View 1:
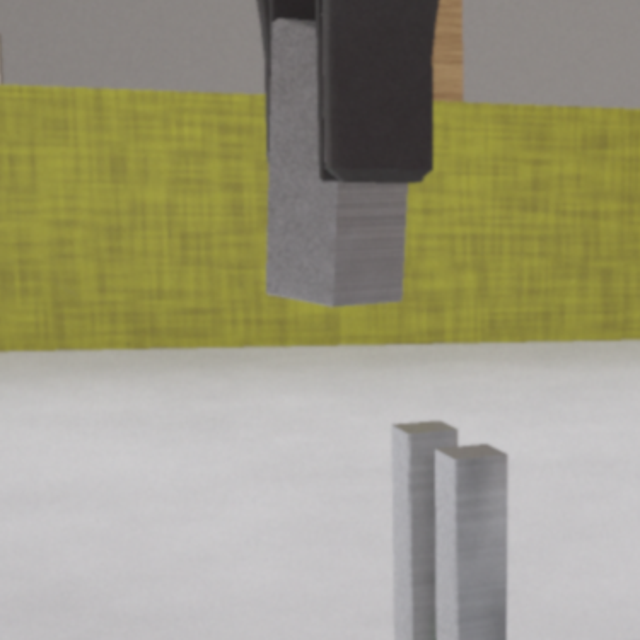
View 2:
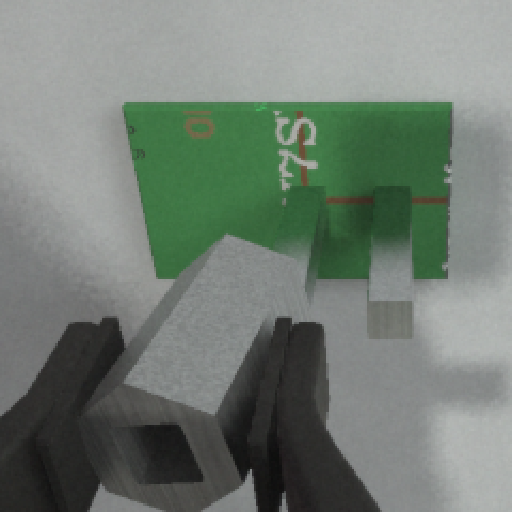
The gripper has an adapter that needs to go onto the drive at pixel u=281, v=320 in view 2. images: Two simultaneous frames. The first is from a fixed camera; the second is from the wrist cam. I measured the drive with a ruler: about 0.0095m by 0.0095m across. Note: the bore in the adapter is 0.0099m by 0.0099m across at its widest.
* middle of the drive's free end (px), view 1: (471, 451)
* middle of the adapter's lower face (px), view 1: (336, 289)
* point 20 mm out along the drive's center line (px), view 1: (471, 333)
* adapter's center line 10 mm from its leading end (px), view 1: (338, 225)
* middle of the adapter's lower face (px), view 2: (248, 295)
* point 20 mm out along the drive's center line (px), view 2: (269, 376)
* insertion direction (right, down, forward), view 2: [0.00, -0.59, 0.81]
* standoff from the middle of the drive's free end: 28.0 mm
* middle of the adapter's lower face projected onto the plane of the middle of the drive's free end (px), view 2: (270, 221)
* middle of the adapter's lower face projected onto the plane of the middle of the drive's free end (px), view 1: (339, 464)

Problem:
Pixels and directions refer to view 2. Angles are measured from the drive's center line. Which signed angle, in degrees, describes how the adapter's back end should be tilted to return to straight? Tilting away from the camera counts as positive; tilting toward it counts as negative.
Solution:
-3°

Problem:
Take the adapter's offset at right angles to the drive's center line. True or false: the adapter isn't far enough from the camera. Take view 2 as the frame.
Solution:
True

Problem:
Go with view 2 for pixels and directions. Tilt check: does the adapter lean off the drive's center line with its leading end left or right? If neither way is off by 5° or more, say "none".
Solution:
right

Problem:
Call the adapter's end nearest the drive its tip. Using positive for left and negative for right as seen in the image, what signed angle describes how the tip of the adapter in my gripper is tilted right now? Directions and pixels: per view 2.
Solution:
-8°

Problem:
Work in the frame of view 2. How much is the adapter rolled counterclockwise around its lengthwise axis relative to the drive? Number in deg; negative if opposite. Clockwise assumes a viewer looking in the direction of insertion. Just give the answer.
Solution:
11

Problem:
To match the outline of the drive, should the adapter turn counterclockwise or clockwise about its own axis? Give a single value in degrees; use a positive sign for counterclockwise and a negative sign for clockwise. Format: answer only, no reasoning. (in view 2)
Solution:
-11

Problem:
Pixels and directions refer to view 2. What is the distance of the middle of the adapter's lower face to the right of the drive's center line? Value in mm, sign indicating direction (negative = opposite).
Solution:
-6.9
